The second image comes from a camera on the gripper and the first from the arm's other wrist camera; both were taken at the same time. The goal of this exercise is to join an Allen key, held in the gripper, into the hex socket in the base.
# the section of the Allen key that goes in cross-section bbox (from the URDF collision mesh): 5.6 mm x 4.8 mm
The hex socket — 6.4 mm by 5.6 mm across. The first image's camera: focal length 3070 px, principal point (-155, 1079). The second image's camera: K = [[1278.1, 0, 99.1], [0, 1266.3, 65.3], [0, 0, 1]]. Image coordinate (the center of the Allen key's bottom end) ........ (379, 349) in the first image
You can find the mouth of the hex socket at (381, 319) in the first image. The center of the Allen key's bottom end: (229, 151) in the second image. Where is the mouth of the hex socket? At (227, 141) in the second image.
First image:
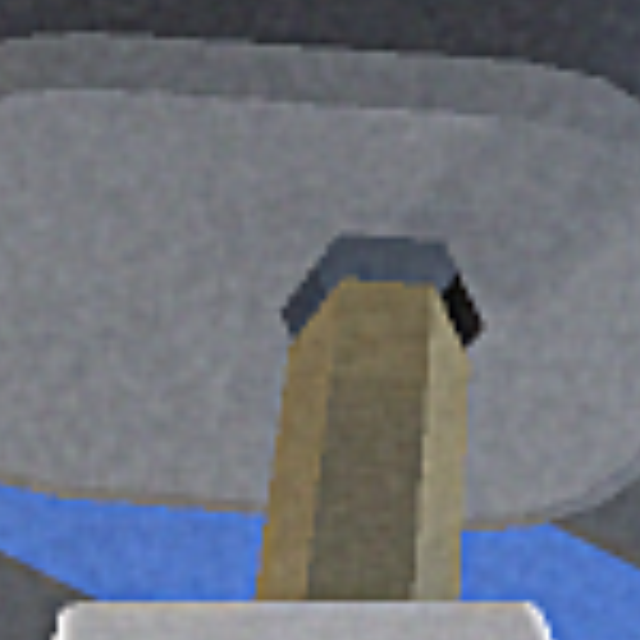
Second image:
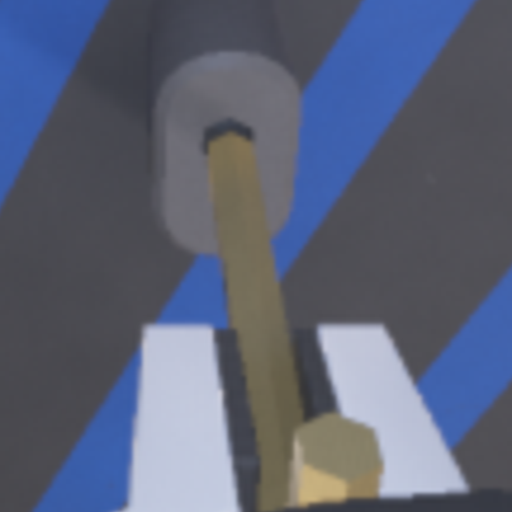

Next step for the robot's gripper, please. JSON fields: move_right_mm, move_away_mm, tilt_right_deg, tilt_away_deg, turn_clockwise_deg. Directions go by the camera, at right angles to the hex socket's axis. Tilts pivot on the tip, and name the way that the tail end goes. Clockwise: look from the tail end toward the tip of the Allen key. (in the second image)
{"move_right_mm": 0.0, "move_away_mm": 0.0, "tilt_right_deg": 0, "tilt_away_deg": 0, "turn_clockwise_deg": 0}

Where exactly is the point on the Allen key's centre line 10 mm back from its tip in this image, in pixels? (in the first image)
(364, 510)

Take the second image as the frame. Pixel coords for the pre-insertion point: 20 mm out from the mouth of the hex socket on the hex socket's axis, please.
(245, 257)

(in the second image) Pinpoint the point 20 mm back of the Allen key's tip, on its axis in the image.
(248, 271)

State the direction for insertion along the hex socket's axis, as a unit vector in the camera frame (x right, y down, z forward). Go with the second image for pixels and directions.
[0.00, -0.52, 0.85]

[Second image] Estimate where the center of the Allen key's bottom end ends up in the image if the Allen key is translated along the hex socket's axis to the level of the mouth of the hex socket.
(227, 141)

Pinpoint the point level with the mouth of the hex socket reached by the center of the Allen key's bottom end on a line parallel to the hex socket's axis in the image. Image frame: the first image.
(382, 319)
